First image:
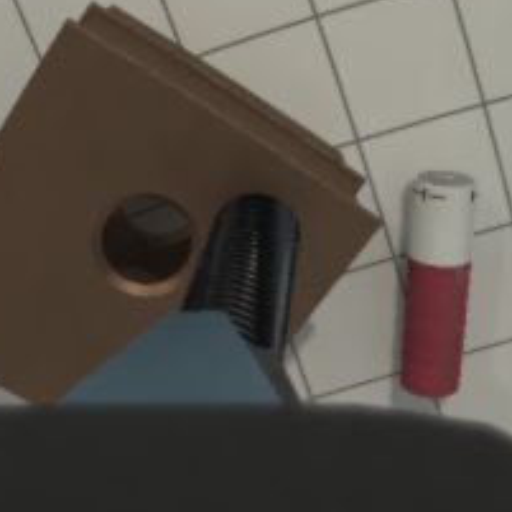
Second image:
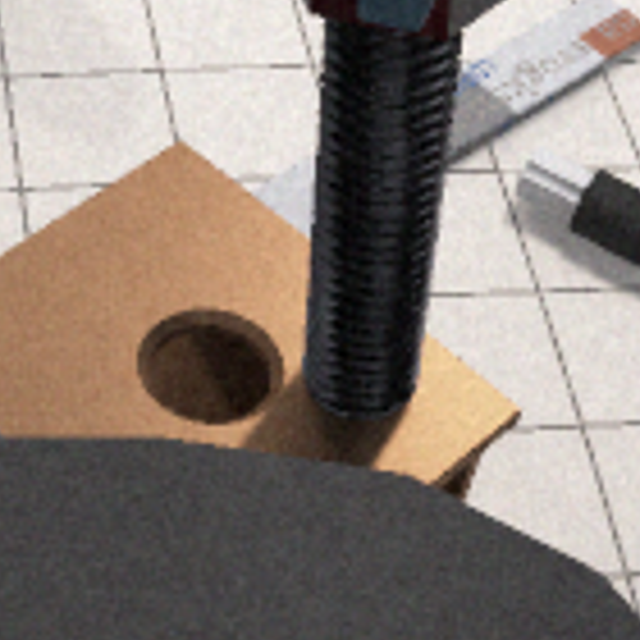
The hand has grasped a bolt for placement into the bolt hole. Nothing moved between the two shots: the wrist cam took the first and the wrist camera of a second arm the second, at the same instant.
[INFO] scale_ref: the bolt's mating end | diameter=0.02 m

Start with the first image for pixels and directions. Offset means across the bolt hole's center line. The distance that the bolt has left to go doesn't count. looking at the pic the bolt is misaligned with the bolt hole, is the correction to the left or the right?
to the left

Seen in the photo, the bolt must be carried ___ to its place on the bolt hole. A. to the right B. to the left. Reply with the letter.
B

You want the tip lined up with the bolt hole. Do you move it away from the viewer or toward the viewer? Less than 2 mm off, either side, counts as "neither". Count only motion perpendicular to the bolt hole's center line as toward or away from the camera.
away

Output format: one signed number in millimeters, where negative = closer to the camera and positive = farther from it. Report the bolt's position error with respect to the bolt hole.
-6.8

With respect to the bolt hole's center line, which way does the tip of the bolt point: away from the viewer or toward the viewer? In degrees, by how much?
1 degree toward

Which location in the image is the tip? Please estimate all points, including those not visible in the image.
[256, 232]

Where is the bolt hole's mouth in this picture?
[145, 245]

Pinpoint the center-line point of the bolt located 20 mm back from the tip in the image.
[247, 264]

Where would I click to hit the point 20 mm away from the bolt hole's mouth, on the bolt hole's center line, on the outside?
[136, 278]

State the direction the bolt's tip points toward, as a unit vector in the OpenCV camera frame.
[0.09, -0.55, 0.83]

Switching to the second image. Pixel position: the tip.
[359, 378]

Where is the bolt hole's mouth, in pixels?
[210, 365]

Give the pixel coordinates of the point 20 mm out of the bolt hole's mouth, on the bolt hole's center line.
[222, 287]

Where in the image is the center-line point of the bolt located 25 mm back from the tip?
[370, 278]

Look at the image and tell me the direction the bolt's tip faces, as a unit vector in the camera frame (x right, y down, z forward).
[0.10, 0.54, 0.84]

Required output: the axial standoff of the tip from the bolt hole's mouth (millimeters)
1.0

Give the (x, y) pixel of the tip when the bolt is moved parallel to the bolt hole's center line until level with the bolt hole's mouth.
[358, 381]

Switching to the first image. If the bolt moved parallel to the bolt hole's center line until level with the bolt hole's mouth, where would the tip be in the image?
[256, 231]

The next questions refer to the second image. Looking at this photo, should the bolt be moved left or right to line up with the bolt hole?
It should be moved left.
